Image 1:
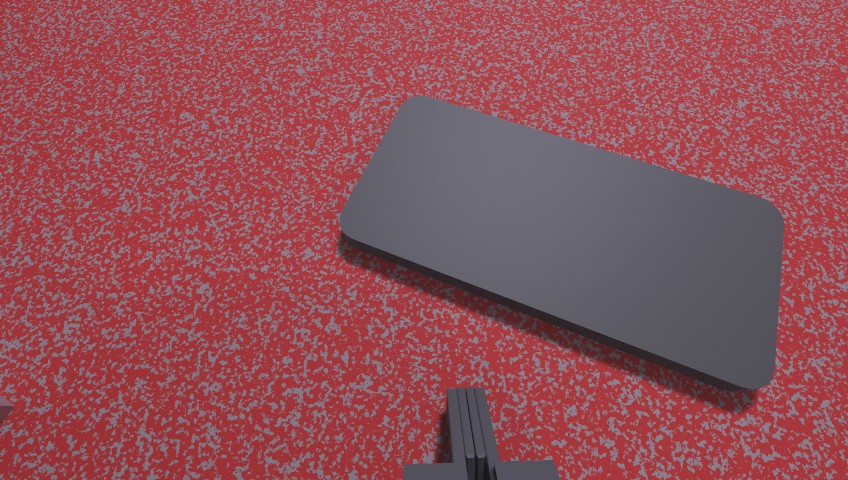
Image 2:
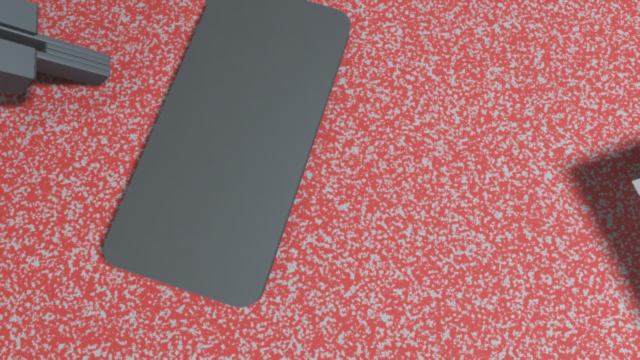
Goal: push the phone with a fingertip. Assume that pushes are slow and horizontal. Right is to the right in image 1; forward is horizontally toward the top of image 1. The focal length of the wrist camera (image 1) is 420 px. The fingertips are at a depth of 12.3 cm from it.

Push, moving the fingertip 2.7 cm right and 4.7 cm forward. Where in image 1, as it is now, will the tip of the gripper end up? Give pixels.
(538, 256)

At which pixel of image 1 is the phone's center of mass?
(555, 223)

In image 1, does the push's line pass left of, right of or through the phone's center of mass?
Through it

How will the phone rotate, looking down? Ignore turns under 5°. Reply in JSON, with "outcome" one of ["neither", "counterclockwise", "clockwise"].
{"outcome": "neither"}
